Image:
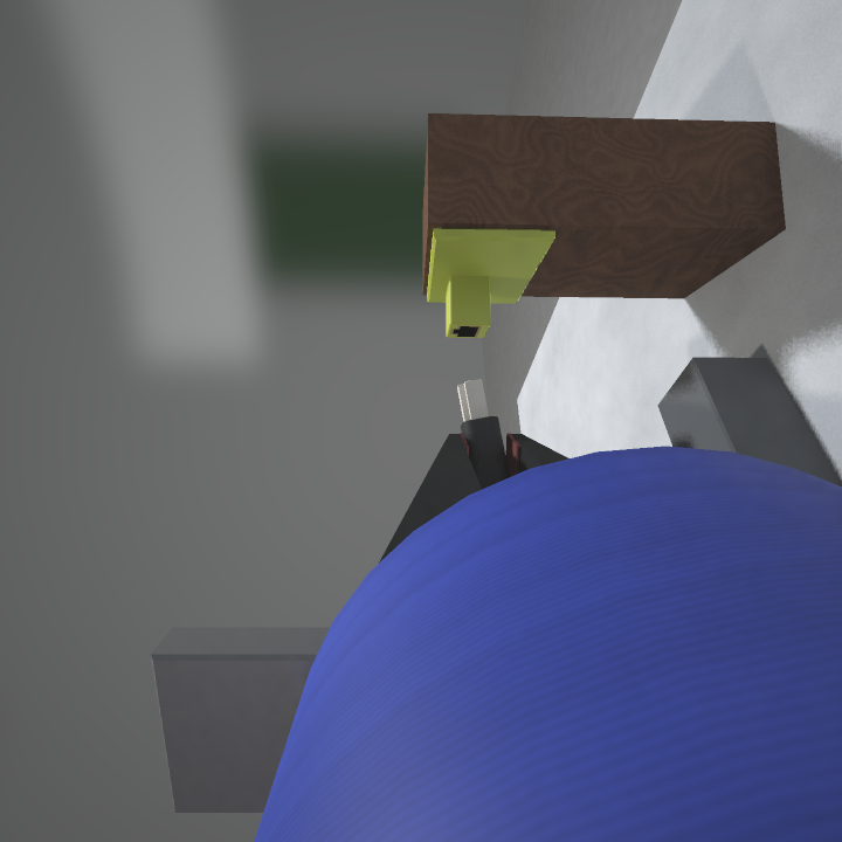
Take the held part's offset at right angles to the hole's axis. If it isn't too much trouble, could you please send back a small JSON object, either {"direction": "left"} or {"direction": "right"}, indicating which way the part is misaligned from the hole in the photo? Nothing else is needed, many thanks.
{"direction": "right"}

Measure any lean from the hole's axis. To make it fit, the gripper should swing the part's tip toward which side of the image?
Right
